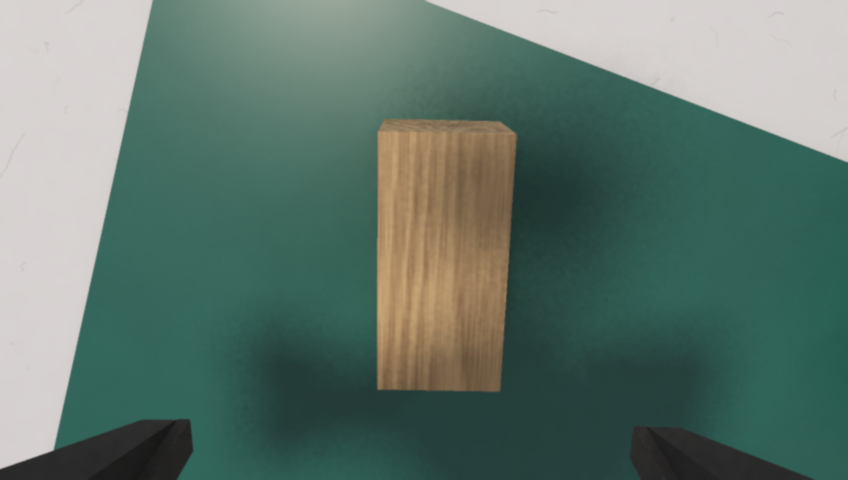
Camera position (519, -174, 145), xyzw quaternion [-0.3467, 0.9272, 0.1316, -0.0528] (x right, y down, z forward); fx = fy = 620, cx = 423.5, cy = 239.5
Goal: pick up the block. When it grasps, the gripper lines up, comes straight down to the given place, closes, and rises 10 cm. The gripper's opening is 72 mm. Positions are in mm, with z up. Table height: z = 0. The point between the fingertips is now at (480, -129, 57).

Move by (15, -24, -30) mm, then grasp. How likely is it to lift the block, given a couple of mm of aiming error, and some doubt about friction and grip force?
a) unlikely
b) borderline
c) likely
b

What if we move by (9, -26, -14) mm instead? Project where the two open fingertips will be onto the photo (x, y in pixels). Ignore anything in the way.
(262, 259) and (675, 266)

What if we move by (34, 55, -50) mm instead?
(23, 386) and (313, 390)
